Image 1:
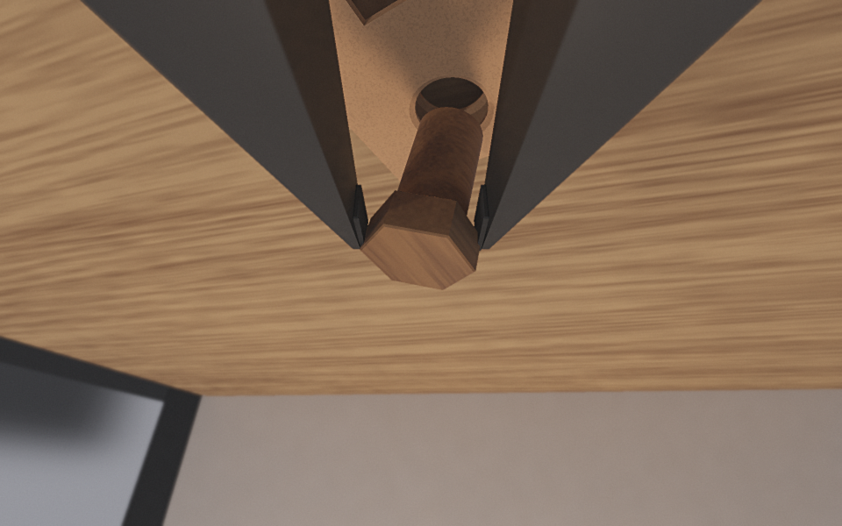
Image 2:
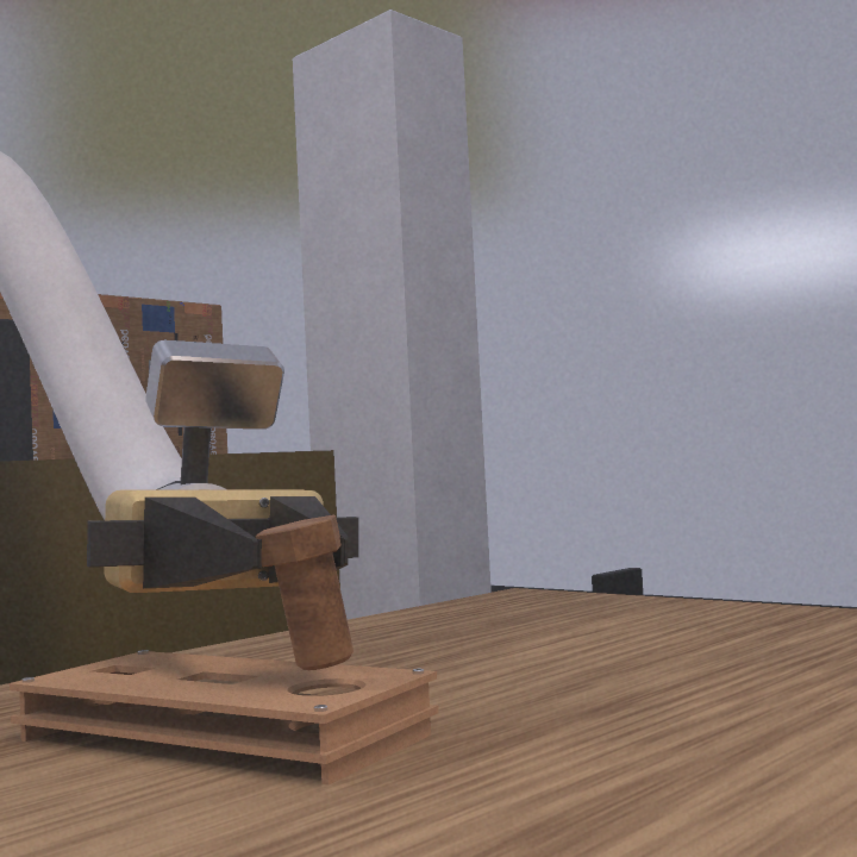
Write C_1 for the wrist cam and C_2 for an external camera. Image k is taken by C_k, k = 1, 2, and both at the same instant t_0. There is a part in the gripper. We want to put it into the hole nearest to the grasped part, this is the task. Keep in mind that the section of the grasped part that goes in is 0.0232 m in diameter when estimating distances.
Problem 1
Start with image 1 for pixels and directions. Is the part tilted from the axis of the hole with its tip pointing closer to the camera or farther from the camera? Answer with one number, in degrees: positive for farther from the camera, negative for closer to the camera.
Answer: 2.5

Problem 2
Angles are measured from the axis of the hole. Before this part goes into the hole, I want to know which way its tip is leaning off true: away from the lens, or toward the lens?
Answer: Away from the lens

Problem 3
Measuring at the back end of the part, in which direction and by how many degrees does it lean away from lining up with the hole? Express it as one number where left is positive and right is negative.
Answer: +9.4°

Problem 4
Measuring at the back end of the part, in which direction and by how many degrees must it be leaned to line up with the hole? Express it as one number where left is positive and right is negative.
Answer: -9.4°

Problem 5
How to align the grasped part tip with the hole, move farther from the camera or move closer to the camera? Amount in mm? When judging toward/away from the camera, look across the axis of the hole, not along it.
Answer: Closer, 0.1 mm
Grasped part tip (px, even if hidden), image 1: [451, 131]
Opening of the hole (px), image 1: [451, 112]
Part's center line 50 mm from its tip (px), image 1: [420, 245]
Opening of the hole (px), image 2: [326, 687]
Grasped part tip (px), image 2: [326, 662]
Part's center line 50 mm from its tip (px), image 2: [299, 539]
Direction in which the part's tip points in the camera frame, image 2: [0.21, 0.98, 0.01]
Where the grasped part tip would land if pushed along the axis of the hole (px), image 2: [327, 686]
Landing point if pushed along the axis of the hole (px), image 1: [451, 112]
